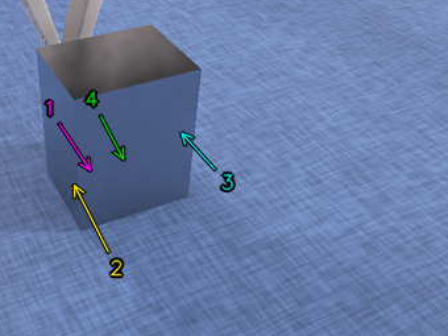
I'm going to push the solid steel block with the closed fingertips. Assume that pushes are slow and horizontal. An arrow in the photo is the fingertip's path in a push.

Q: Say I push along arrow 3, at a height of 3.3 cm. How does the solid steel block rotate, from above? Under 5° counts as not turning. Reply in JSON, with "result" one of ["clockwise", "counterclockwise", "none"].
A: {"result": "counterclockwise"}
